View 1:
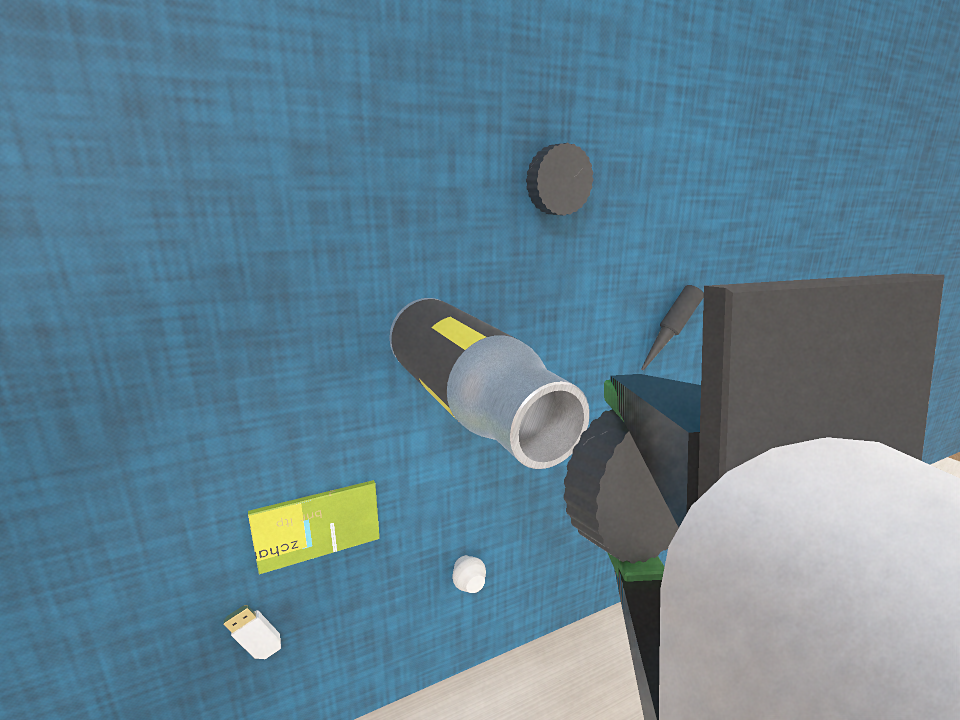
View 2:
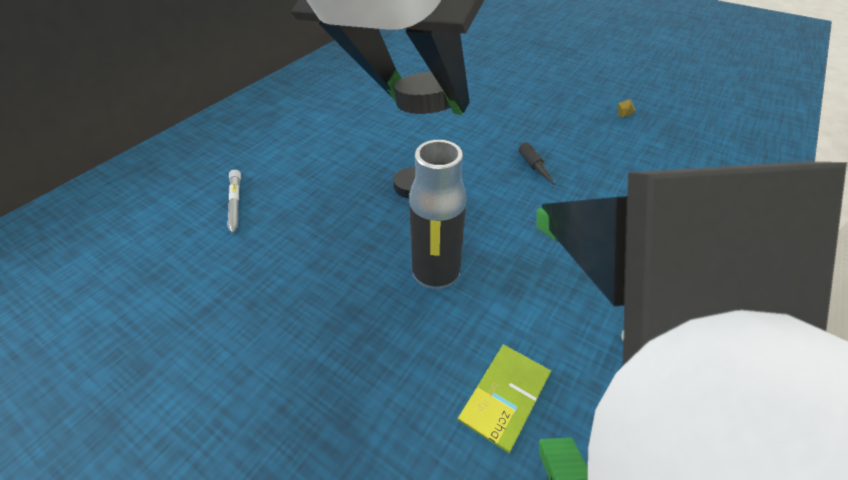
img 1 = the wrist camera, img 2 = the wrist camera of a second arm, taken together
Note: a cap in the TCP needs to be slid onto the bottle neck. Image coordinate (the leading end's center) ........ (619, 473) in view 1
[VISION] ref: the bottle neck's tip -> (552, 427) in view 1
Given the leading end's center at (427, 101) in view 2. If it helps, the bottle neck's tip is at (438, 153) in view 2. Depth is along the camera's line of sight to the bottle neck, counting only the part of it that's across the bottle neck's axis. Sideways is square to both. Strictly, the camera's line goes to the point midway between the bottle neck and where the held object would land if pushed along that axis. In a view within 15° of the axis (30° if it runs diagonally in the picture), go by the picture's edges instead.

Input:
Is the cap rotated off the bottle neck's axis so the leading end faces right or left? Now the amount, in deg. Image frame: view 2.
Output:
right, 5°
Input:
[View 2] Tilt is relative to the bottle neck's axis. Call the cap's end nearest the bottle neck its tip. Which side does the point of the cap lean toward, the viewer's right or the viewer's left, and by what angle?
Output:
The viewer's right, 5°
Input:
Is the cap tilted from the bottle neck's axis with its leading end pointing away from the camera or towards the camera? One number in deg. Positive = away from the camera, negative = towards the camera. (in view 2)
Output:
-8
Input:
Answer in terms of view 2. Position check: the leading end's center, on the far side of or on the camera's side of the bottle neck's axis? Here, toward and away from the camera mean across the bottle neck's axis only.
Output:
camera's side
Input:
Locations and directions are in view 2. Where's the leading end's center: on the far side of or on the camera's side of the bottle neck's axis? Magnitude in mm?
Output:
camera's side, 2 mm
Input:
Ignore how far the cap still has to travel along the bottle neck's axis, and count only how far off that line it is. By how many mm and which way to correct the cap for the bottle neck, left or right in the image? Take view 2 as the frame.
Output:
8 mm right
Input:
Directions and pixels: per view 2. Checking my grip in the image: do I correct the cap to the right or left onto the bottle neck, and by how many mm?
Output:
Right, 8 mm
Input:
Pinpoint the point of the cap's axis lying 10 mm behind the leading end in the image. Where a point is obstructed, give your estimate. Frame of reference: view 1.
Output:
(648, 486)
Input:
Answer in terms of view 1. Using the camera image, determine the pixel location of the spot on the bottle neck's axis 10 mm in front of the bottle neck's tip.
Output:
(569, 439)
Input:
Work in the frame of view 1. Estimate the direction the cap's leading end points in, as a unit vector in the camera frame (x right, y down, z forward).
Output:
[-0.50, -0.14, 0.86]
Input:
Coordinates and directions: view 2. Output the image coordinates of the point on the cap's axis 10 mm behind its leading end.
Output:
(425, 85)
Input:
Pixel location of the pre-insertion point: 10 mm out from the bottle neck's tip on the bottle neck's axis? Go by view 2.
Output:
(439, 140)
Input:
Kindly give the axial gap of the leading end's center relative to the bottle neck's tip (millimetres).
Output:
40 mm
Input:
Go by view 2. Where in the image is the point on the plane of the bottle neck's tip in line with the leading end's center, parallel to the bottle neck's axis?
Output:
(427, 154)
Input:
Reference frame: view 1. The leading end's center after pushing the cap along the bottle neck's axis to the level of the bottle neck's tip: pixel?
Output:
(538, 415)
